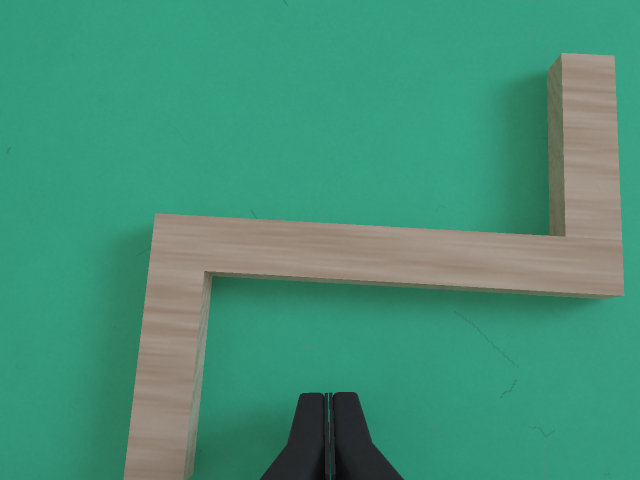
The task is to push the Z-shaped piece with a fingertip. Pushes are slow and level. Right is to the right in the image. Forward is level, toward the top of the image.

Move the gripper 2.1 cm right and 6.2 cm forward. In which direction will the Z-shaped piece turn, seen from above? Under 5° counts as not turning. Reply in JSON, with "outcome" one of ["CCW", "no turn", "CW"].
{"outcome": "no turn"}

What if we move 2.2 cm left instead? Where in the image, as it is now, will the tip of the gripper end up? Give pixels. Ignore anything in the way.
[241, 431]

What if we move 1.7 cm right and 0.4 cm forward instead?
[396, 414]

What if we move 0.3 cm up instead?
[329, 433]
